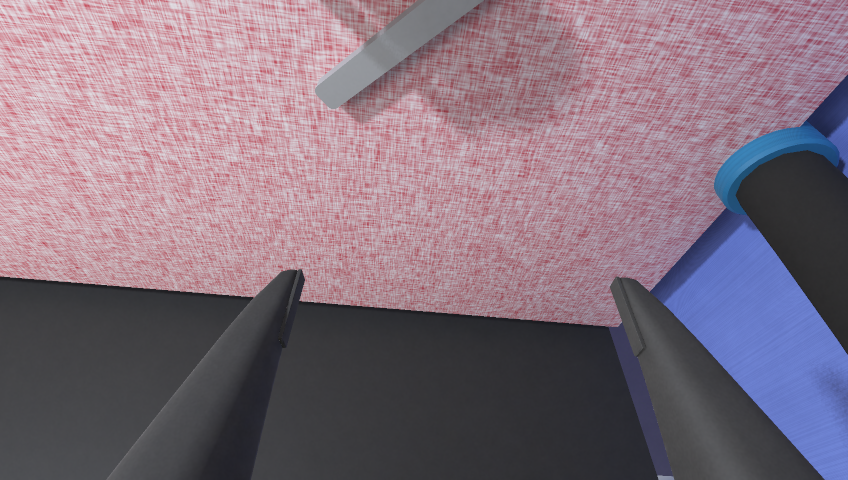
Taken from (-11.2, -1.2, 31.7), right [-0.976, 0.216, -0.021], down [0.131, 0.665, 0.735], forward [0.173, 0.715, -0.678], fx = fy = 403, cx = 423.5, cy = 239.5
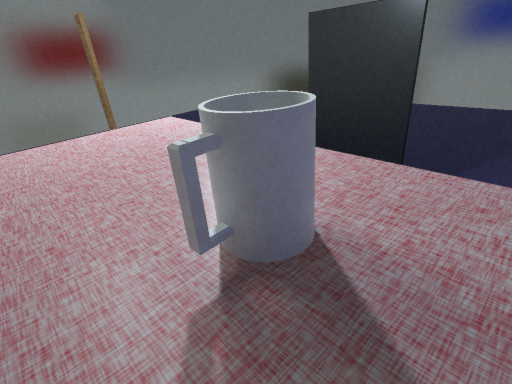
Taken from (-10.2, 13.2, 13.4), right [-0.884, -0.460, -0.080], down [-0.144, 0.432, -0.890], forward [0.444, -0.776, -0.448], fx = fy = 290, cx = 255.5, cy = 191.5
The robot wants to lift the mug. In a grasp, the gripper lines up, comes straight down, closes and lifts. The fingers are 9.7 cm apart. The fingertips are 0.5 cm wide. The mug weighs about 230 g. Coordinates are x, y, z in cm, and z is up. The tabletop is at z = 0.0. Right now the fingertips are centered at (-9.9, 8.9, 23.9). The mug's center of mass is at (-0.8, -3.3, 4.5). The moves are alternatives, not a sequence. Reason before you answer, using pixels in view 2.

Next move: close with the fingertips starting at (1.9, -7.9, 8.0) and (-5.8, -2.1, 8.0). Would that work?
Open fingertips: (249, 118) and (320, 147)
Their height above the table: 8.0 cm
Way in: clear.
The fingers overlap it by 2.2 cm from their tips.
Width at the pads: 6.9 cm
Once gripped, the pads press on it about 20° from head-on.
Weight: about 230 g
Center of mass: (256, 183), 2.1 cm horizontally from the middle of where it's gripped
The pads can hold that.
Answer: Yes.

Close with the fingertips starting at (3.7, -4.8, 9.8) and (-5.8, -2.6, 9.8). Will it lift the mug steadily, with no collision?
Open fingertips: (207, 104) and (323, 113)
Their height above the table: 9.8 cm
Way in: clear.
The fingers overlap it by 0.5 cm from their tips.
Width at the pads: 7.4 cm
Once gripped, the pads press on it head-on.
Weight: about 230 g
Center of mass: (256, 183), 0.6 cm horizontally from the middle of where it's gripped
The pads can hold that.
Answer: Yes

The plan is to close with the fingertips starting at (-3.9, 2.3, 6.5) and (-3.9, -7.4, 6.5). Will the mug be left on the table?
Open fingertips: (257, 202) and (314, 143)
Their height above the table: 6.5 cm
Way in: clear.
The fingers overlap it by 3.8 cm from their tips.
They meet a corner or a slope.
That's too steep for friction to hold.
Answer: Yes.

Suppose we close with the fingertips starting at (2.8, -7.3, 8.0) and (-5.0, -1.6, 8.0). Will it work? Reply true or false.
Open fingertips: (236, 120) and (303, 150)
Their height above the table: 8.0 cm
Way in: clear.
The fingers overlap it by 2.3 cm from their tips.
Width at the pads: 7.3 cm
Once gripped, the pads press on it head-on.
Weight: about 230 g
Center of mass: (256, 183), 1.2 cm horizontally from the middle of where it's gripped
The pads can hold that.
Answer: true
